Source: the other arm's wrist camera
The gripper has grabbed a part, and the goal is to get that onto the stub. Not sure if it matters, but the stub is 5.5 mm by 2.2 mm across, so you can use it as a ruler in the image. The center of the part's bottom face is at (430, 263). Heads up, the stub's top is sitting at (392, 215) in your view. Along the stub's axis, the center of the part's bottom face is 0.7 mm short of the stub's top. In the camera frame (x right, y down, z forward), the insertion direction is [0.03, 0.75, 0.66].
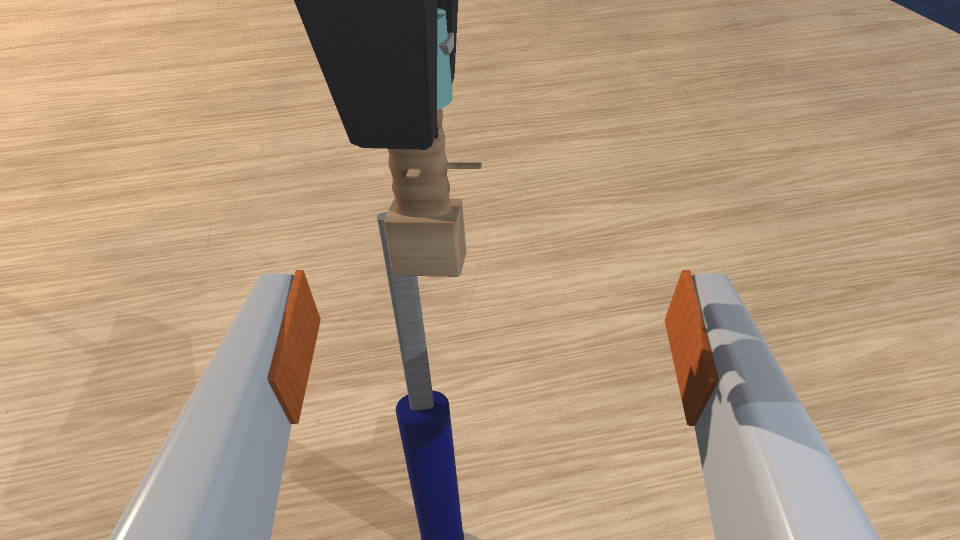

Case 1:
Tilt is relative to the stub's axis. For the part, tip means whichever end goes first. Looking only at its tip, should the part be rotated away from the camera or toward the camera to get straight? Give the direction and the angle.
Away from the camera, 7°

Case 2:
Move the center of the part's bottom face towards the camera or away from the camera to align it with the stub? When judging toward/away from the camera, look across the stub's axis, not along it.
Away

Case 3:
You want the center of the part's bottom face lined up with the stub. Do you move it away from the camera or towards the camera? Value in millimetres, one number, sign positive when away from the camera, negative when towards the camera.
15.1

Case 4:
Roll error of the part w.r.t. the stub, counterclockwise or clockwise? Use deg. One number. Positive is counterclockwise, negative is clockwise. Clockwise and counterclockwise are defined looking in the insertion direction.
-15

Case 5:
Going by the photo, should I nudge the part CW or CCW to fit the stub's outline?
Nudge it 15° CCW.

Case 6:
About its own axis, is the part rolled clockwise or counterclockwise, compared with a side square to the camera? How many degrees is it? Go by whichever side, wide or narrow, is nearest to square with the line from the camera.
Clockwise, 14°

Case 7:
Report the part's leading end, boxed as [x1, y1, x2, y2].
[392, 250, 467, 278]

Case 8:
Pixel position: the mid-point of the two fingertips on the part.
(407, 115)

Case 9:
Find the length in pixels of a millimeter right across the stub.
5.8

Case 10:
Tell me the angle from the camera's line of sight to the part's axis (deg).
56°

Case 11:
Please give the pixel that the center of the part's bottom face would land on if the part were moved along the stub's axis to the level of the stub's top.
(430, 267)
